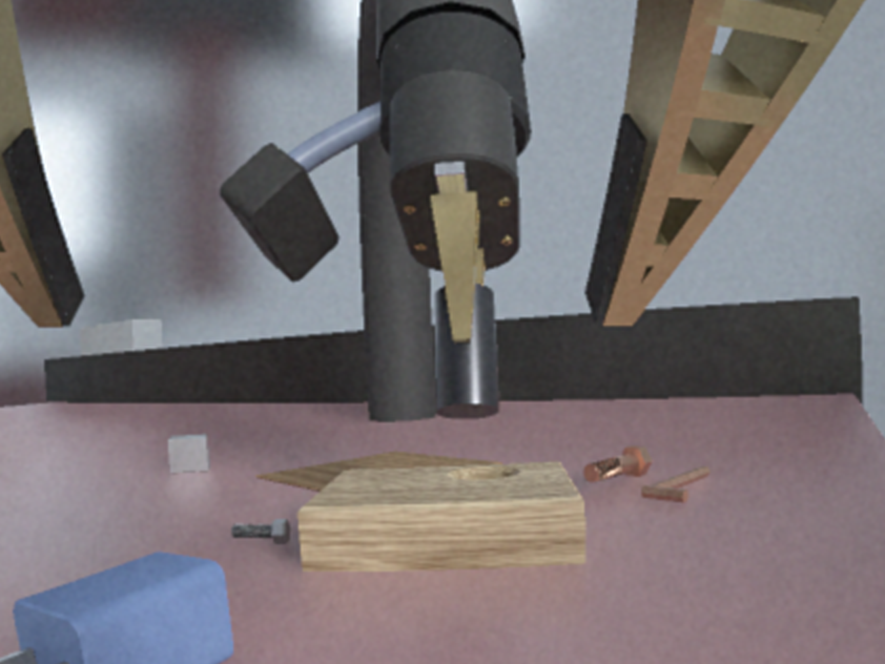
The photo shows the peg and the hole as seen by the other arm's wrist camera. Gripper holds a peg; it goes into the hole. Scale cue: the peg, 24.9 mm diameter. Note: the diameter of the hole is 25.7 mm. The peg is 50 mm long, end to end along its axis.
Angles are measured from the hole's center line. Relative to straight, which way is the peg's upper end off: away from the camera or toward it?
Its upper end is off away from the camera.
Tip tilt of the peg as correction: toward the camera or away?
As correction, the tip should be tilted 20° away from the camera.
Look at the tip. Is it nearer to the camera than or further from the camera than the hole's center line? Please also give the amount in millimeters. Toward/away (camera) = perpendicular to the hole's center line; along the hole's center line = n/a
Can't tell exactly from this view: somewhere between 11 mm nearer and 9 mm further. I'd look again from closer, or from another side.
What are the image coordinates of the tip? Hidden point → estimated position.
(467, 411)
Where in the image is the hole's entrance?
(484, 472)
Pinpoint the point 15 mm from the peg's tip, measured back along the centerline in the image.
(466, 375)
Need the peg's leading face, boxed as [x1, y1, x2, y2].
[436, 403, 499, 419]
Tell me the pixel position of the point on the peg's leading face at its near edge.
(467, 403)
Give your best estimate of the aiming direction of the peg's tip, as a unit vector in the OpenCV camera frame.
[0.00, 0.95, -0.31]
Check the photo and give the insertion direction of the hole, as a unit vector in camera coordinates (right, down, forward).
[0.06, 1.00, 0.03]
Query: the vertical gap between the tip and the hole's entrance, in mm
26 mm
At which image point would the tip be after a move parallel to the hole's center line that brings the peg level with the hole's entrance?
(470, 477)
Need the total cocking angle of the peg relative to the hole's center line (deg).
20 degrees
